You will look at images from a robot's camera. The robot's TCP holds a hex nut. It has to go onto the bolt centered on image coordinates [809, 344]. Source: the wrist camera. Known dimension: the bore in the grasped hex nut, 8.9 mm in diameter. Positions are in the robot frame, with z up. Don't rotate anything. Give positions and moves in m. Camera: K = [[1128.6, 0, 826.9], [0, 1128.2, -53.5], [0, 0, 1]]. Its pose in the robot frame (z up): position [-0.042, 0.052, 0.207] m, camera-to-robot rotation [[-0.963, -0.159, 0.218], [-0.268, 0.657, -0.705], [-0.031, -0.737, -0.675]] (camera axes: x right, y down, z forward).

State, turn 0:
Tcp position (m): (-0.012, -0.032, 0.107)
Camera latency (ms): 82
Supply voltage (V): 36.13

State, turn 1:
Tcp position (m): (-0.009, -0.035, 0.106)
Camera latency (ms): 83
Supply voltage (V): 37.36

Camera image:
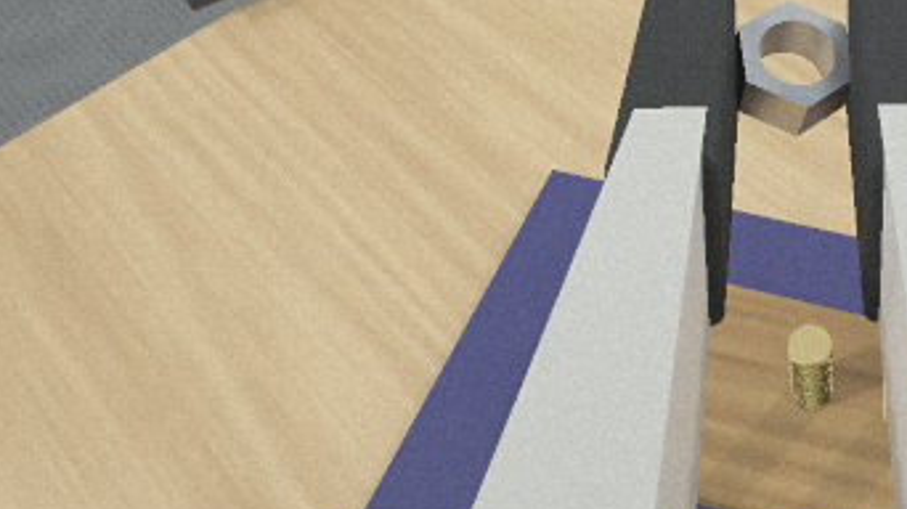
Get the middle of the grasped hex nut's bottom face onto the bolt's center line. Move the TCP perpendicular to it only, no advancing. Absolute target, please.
(-0.006, -0.043, 0.106)
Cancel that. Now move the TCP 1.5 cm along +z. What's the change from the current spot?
(0.000, 0.000, 0.015)
